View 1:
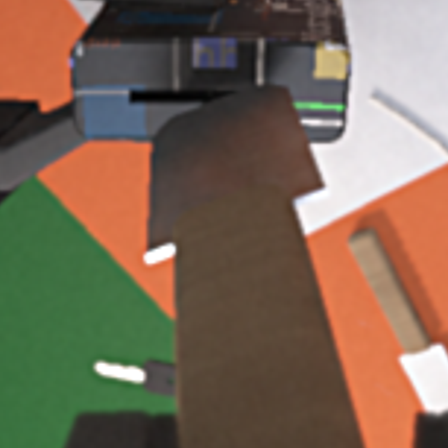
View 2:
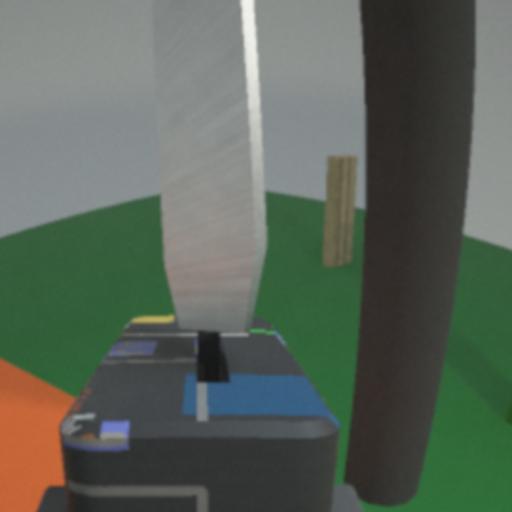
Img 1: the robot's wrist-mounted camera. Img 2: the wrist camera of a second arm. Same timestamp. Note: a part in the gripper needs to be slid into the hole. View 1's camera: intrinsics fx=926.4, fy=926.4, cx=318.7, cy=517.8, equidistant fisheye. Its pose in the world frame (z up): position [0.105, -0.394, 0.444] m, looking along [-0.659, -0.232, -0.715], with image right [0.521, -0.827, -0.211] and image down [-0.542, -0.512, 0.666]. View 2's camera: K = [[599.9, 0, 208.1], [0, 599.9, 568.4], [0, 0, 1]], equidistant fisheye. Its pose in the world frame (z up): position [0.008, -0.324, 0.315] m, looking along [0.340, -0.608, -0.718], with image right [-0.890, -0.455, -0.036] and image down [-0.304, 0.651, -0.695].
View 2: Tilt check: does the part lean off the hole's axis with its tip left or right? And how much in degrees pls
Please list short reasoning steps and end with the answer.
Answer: Tip at [210, 330]
30 mm back along its center line: [196, 64]
If it were straight, that would be at [211, 54]
The difference has a component of 15.5 px left
At about 9.95 px/mm, that's 15.5 / 9.95 = 1.6 mm
Its rear end leans asin(1.6 / 30) = 3° that way, so its tip points right
Answer: right, 3 degrees

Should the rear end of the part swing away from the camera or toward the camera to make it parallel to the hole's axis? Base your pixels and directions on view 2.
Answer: toward

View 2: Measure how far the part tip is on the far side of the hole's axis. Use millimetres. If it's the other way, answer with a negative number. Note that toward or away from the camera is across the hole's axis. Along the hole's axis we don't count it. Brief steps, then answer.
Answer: View 2: tip at [210, 330], hole at [210, 350]
View 1: tip at [217, 100], hole at [202, 97]
Let g be the gap along the axis, d the offset away from view 2's camera, and s the offset to the right in view 2
s ≈ 0.0 mm
In view 2 it looks 2.2 mm out along the axis: 0.98 g + 0.2 d = 2.2
In view 1 it looks 2.8 mm across the axis (right is positive): 0.98 d + 0.2 s = 2.8
Solving: g = 1.7 mm, d = 2.9 mm
Answer: 2.9

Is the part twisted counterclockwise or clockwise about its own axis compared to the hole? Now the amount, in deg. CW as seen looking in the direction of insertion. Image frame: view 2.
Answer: counterclockwise, 21 degrees
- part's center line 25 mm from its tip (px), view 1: [225, 149]
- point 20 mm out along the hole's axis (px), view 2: [211, 155]
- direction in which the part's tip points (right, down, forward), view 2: [0.05, 0.90, 0.43]
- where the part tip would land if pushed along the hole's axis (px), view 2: [210, 345]
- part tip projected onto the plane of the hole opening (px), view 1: [218, 97]

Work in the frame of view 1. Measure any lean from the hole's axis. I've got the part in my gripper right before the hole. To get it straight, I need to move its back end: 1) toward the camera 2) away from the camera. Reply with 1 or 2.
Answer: 2

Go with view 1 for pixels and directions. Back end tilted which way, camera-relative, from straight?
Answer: Toward the camera.
